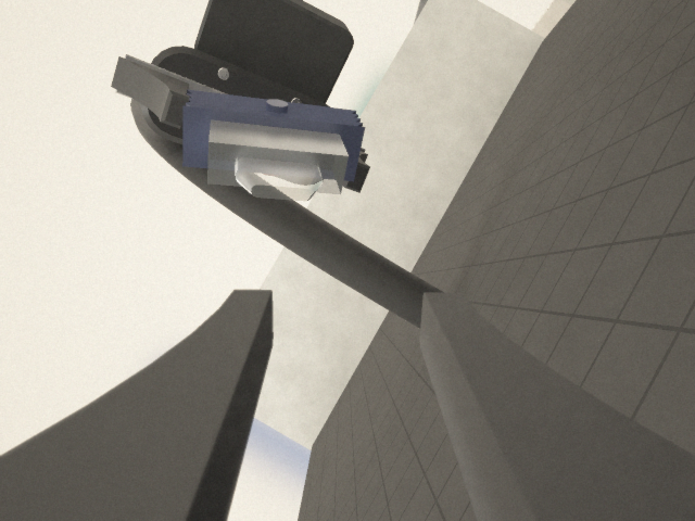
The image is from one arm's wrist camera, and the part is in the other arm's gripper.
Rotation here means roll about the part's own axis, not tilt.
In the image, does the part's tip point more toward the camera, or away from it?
toward
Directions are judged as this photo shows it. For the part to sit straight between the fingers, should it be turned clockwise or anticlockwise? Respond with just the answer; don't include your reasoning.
clockwise
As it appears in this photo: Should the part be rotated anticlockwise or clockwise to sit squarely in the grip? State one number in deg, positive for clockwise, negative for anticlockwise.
+15
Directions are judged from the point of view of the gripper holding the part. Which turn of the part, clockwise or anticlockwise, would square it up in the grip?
anticlockwise
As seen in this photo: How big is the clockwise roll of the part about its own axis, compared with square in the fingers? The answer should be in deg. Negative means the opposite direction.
-15
